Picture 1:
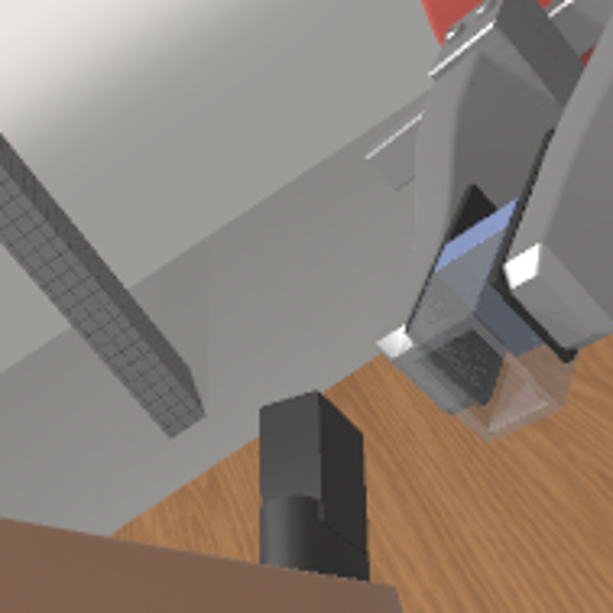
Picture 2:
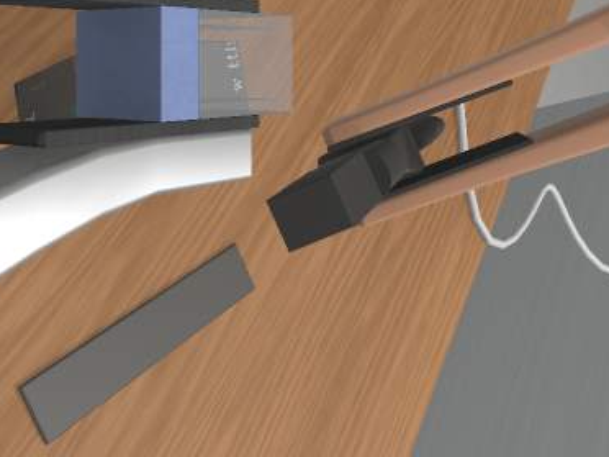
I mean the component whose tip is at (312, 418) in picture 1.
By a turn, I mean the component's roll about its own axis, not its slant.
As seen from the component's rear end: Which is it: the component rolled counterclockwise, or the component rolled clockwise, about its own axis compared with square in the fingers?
clockwise
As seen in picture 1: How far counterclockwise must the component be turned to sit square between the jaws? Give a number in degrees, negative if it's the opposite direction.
4
